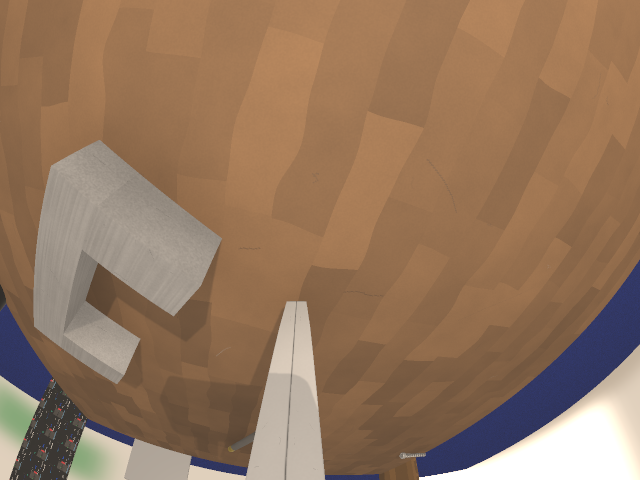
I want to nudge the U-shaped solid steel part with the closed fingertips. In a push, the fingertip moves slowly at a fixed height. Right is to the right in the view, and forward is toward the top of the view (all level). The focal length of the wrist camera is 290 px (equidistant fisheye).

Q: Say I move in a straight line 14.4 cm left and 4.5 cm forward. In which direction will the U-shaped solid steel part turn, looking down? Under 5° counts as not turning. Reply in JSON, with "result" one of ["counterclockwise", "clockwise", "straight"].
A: {"result": "counterclockwise"}

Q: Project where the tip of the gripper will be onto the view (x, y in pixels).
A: [45, 236]

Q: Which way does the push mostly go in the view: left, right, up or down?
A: left

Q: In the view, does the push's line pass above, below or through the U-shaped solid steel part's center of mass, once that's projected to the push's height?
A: Above it

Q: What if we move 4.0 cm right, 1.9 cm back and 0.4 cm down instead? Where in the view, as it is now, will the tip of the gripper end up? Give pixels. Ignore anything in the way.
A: [374, 326]

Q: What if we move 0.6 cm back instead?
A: [298, 318]

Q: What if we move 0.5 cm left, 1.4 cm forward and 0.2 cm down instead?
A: [284, 286]

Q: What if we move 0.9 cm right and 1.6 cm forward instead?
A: [315, 286]

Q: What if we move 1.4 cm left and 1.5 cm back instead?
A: [272, 329]
